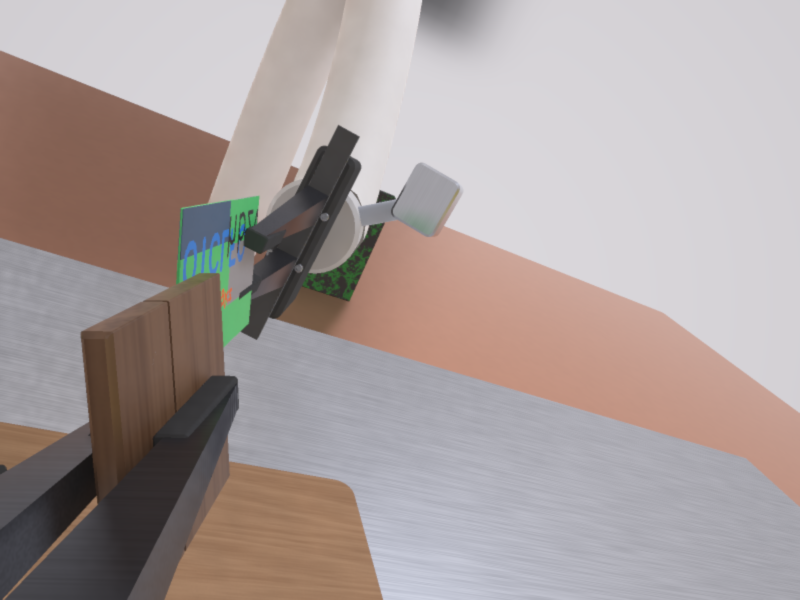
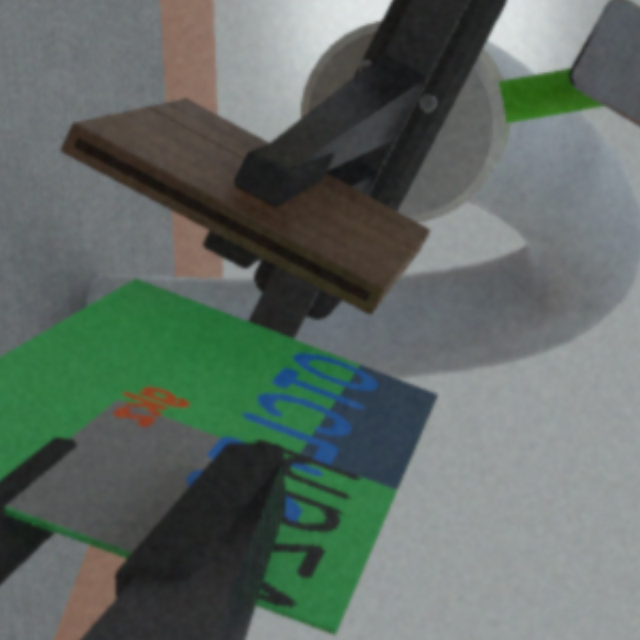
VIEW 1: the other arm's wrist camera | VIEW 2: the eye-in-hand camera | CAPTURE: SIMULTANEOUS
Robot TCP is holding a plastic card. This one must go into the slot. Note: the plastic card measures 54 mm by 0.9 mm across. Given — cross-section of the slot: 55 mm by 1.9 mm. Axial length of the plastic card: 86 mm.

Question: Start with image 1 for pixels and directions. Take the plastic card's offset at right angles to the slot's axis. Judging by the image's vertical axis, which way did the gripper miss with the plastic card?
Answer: Up
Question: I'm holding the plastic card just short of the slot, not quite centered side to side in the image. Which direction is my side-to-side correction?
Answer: Rightward.
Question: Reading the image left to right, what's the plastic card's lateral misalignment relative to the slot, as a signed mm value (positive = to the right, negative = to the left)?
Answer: -11.3 mm
